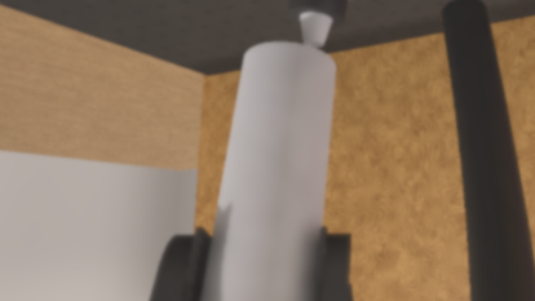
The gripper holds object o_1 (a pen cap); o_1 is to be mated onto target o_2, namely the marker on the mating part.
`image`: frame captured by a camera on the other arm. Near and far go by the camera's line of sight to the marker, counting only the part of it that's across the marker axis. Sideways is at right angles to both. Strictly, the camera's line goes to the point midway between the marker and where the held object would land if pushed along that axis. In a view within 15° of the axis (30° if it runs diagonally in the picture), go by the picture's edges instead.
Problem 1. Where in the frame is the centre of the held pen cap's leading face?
(291, 63)
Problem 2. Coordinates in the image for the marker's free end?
(313, 44)
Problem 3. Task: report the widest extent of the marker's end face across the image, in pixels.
19 px
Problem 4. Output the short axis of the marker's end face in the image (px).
6 px
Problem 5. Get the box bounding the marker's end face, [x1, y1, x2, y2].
[303, 40, 323, 47]
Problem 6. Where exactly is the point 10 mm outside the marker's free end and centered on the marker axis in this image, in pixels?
(308, 92)
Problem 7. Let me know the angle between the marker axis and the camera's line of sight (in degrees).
71°
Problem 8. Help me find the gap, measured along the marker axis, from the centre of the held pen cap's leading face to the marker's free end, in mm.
4.4 mm
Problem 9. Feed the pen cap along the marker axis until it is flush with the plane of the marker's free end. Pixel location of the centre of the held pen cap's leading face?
(293, 42)
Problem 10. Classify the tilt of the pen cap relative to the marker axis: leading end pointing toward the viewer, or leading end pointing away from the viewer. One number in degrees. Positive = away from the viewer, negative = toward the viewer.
+11
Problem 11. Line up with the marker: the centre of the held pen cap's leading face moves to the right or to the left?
right
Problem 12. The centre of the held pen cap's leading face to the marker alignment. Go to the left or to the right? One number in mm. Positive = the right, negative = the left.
+3.7
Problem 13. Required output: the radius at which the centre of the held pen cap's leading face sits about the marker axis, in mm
3.7 mm
